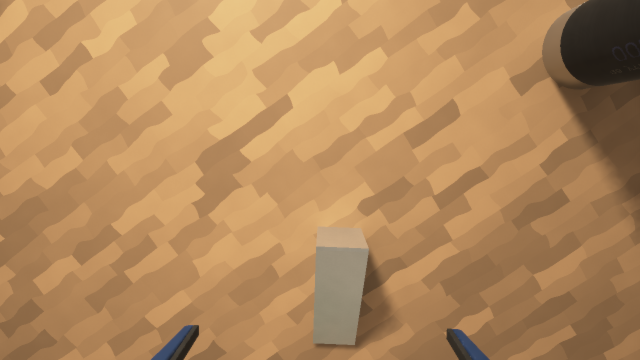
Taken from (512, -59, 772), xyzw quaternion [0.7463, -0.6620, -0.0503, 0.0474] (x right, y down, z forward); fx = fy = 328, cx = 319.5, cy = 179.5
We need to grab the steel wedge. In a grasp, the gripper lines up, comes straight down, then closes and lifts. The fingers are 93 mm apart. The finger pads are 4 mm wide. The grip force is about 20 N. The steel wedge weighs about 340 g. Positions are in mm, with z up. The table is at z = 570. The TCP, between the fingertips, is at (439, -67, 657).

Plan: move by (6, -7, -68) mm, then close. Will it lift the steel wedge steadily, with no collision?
Yes.

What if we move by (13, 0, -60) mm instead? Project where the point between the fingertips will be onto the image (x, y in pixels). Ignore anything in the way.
(325, 245)

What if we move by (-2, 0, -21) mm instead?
(321, 306)

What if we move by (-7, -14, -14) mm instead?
(354, 329)

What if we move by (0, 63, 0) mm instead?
(155, 311)
